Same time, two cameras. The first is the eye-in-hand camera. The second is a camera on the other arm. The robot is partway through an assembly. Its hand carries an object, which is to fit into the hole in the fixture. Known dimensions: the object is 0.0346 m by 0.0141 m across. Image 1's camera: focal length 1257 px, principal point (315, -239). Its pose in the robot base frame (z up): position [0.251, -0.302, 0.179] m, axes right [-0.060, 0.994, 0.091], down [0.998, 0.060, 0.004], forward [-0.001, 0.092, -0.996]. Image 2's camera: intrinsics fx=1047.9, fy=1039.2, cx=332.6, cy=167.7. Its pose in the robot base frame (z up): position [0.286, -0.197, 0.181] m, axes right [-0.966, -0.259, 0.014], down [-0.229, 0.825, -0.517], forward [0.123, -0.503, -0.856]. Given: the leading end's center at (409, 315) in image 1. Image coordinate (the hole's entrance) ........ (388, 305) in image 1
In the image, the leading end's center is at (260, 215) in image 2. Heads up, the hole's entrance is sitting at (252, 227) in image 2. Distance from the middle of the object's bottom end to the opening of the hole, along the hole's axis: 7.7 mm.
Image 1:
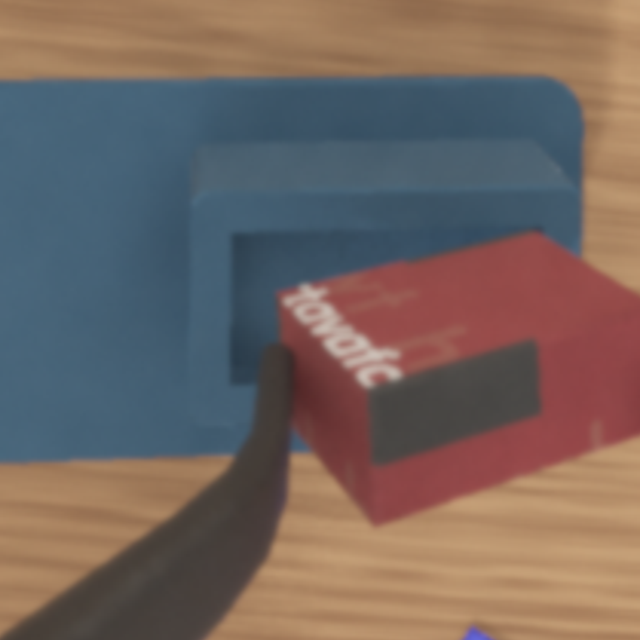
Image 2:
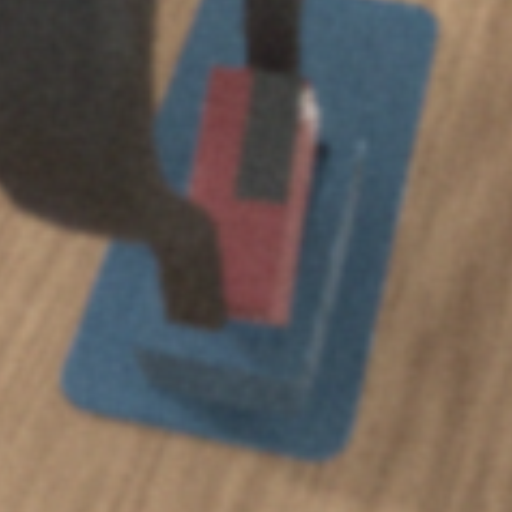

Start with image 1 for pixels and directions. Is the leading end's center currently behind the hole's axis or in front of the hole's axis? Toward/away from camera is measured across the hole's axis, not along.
in front
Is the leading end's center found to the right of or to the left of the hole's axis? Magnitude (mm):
right, 2.0 mm
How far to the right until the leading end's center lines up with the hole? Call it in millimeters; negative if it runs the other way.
-2.0
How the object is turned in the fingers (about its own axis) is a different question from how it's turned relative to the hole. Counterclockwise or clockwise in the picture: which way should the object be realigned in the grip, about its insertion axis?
clockwise
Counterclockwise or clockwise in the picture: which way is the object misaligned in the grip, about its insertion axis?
counterclockwise
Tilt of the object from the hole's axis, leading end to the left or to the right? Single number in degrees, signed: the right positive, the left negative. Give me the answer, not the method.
-18
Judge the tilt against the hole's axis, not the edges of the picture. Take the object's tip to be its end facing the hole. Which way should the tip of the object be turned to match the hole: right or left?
Right
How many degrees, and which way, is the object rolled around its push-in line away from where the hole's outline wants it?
4° counterclockwise.
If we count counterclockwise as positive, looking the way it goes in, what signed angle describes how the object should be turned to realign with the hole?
-4°
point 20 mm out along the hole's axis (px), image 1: (415, 384)
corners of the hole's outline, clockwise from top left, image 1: (231, 232), (543, 226), (541, 376), (229, 385)
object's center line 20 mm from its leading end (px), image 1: (500, 391)
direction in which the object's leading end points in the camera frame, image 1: [-0.41, 0.00, 0.91]
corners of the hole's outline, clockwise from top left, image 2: (229, 123), (332, 143), (278, 345), (164, 321)
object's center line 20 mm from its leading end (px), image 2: (244, 191)
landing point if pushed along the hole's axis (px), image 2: (262, 237)
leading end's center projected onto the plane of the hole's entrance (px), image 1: (399, 288)
